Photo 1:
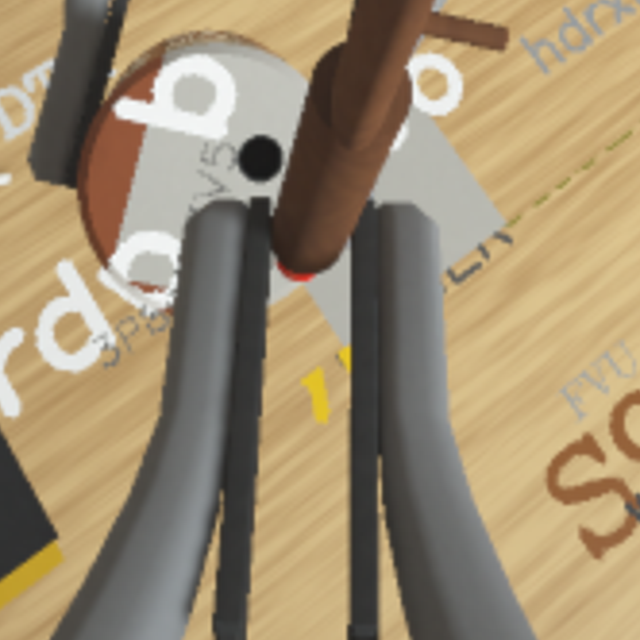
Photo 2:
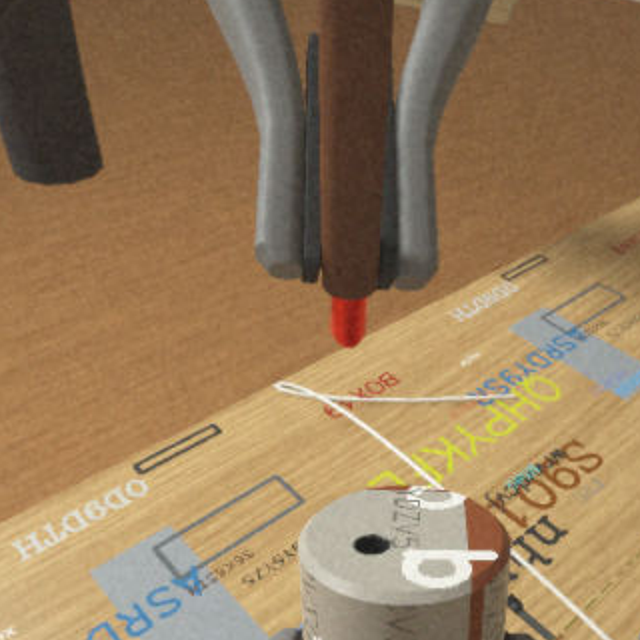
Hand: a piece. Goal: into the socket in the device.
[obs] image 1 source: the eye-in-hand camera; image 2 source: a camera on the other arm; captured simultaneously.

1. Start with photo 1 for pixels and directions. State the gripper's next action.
Tilt the piece's tail end 24° toward the bottom of the picture, pivoting on its tip. Move the piece 1.8 mm to the left and 5.4 mm toward the top of the picture. Then slide it straight in.
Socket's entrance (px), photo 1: (260, 158)
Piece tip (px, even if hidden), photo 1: (297, 261)
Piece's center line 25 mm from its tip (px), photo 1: (329, 175)
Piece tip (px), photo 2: (348, 340)
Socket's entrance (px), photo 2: (371, 544)
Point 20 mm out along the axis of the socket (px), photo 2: (370, 400)
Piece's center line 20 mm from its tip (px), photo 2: (352, 190)
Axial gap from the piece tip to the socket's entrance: 25.9 mm
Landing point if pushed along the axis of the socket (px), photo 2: (352, 524)
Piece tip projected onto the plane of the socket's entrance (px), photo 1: (277, 211)
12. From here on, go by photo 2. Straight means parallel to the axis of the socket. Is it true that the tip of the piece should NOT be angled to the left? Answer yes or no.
yes
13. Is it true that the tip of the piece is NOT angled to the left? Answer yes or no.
no
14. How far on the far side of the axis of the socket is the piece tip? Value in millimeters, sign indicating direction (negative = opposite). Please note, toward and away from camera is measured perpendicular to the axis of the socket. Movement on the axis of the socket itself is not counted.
5.1
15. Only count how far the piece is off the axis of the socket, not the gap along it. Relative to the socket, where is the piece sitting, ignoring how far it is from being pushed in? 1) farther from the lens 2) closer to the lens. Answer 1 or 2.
1
